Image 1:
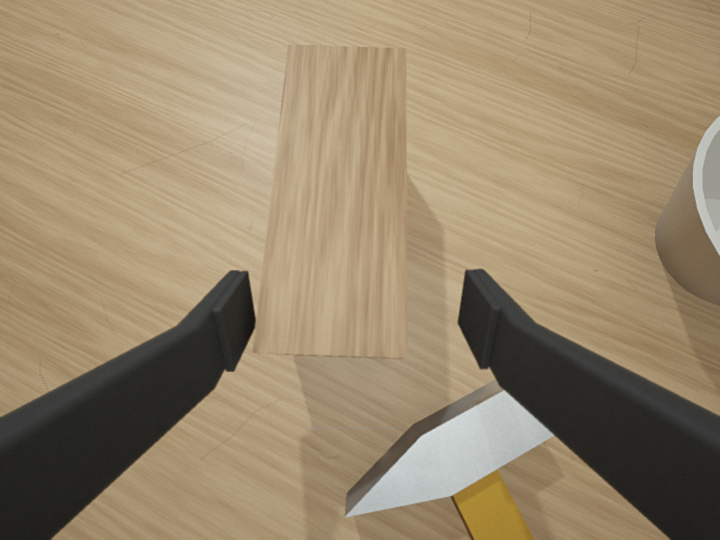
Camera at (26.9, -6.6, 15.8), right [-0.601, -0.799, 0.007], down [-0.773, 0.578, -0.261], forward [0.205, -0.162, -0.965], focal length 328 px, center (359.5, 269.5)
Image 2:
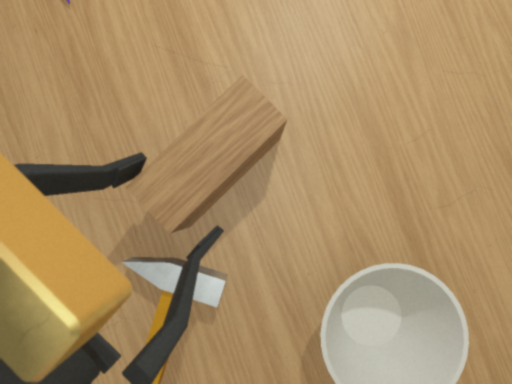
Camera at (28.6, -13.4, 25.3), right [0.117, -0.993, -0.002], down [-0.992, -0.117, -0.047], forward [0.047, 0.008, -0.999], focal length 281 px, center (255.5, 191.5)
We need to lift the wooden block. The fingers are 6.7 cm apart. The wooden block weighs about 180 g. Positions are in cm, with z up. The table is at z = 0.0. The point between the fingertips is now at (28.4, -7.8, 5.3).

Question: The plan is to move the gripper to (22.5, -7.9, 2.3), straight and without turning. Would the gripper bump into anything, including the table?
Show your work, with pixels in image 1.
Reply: Path of the gripper's tip: (357, 297) to (455, 432)
Height above the table: 5.3 cm to 2.3 cm
After 0.7 cm, a finger hits the wooden block at (264, 353).
Answer: Yes

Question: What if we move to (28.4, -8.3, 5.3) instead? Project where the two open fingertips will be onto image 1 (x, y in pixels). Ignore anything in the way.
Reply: (267, 289) and (472, 287)

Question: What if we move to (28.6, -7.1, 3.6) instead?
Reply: (250, 313) and (431, 312)

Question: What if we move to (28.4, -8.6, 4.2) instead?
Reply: (283, 289) and (469, 288)

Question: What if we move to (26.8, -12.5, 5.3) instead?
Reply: (397, 252) and (595, 250)
